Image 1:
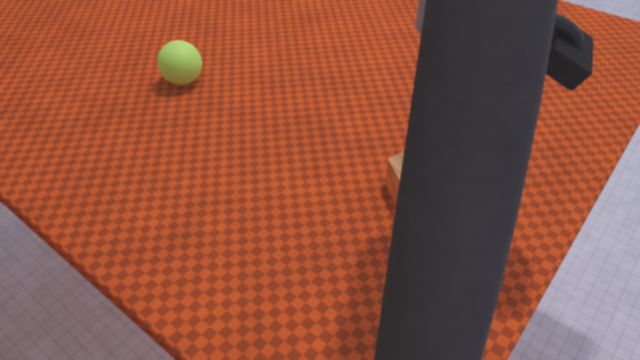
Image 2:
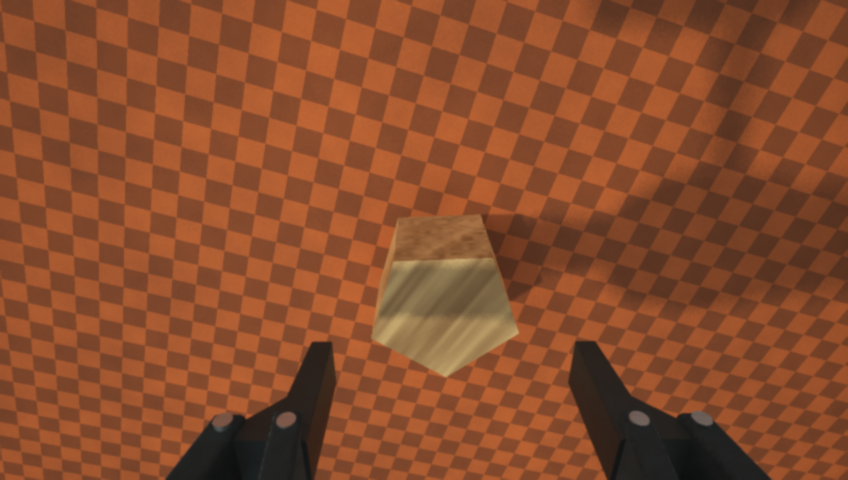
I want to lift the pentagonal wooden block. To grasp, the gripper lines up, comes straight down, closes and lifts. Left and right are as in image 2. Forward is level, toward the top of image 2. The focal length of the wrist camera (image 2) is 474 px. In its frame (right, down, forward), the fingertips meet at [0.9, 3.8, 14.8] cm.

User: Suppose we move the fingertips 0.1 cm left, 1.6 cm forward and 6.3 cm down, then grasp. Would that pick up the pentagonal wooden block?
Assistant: Yes

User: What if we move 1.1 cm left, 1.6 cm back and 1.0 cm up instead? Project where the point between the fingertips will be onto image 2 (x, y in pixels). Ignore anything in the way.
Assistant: [418, 426]

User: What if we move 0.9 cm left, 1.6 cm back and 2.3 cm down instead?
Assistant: [424, 355]

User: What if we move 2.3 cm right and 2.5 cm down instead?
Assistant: [512, 316]

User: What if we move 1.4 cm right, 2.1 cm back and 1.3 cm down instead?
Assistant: [488, 382]
